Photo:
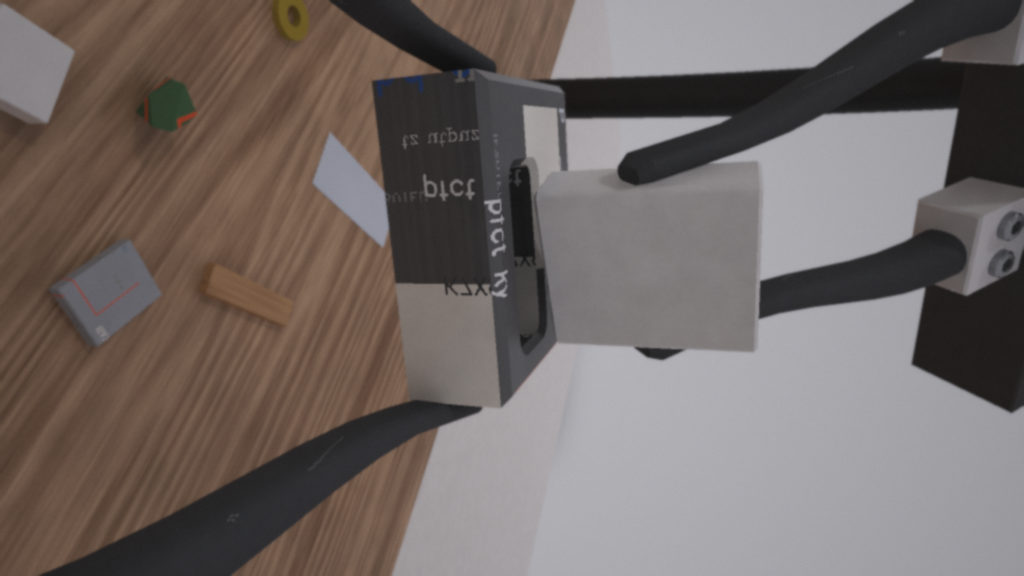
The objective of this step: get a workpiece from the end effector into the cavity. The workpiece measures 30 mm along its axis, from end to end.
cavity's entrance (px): (529, 255)
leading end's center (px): (552, 259)
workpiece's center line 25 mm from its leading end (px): (724, 259)
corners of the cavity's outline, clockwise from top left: (510, 167), (536, 163), (546, 328), (523, 352)
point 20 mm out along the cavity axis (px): (664, 255)
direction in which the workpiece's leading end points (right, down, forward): [-0.94, -0.01, 0.34]
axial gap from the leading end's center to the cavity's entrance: 3 mm
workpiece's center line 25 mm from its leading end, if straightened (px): (724, 259)
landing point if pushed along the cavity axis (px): (534, 259)

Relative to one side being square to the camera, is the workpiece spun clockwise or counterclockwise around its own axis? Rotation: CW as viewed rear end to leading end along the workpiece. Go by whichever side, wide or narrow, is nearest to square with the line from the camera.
counterclockwise

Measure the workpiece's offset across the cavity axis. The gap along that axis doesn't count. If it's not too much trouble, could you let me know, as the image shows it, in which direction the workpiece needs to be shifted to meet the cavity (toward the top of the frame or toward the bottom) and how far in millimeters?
Toward the top of the frame, 1 mm

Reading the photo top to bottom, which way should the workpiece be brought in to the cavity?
Toward the top

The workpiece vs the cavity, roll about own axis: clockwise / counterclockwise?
counterclockwise

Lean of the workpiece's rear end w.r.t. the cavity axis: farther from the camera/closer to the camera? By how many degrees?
0 degrees

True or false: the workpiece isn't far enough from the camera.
False

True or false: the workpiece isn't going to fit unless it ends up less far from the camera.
True
